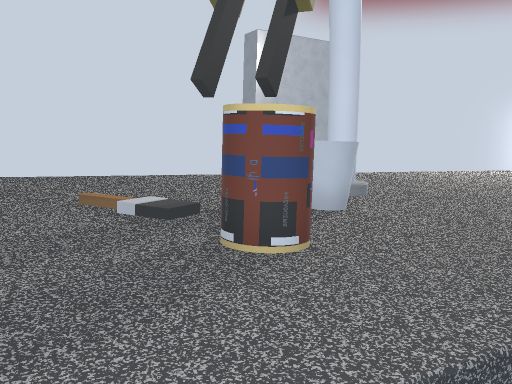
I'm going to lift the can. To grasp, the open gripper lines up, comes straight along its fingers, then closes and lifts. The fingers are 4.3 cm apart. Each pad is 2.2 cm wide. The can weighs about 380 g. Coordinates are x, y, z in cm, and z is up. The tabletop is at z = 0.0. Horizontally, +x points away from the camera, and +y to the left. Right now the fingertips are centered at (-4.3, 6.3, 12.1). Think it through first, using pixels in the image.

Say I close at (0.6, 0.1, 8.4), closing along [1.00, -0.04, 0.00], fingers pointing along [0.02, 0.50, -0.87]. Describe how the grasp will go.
Open fingertips: (309, 141) and (305, 141)
Their height above the table: 8.4 cm
Way in: a finger hits the can at (315, 108).
Answer: A finger hits the can on the way in.
